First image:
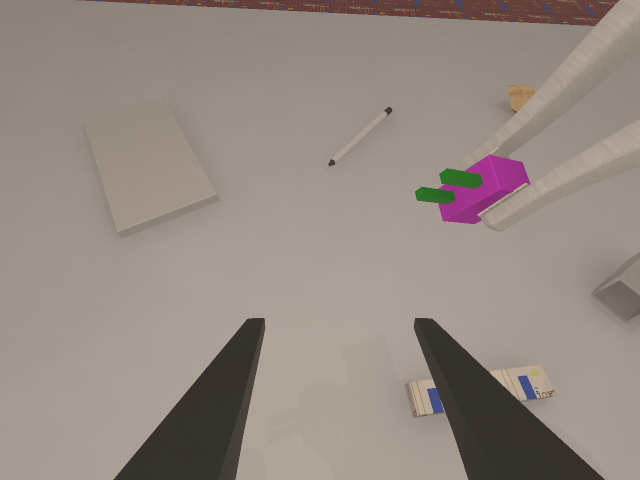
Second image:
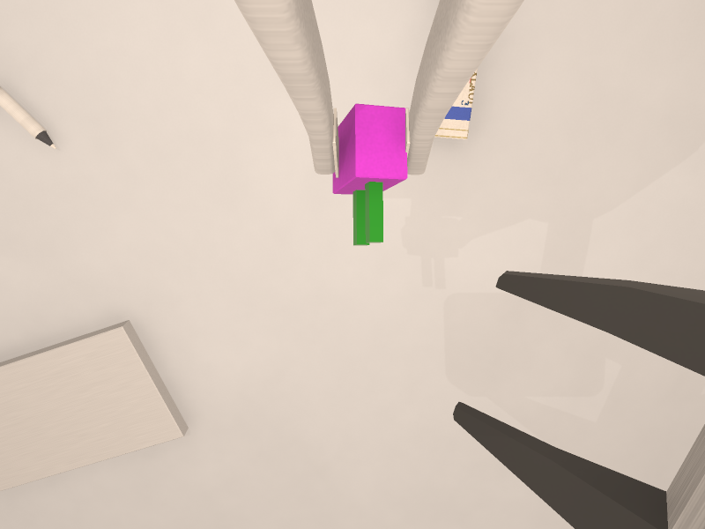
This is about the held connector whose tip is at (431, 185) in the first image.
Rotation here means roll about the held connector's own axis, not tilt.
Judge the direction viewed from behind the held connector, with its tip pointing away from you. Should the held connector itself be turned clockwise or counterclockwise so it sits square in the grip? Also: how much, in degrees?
Clockwise, 16°

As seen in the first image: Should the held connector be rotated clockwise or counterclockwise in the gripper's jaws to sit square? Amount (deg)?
Counterclockwise, 16°

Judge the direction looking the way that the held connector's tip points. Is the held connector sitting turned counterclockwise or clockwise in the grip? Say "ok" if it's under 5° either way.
Counterclockwise

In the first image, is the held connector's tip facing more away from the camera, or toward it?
Toward

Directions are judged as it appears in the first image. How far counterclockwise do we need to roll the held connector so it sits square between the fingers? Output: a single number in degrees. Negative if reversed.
16
